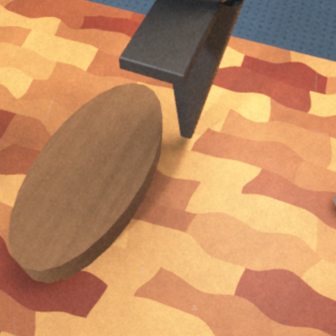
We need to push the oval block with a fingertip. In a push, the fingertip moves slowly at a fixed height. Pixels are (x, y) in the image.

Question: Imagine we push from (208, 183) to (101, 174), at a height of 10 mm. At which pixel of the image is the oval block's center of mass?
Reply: (94, 172)

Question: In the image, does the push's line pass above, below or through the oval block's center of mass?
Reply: Through it

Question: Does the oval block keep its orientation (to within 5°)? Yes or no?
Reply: Yes
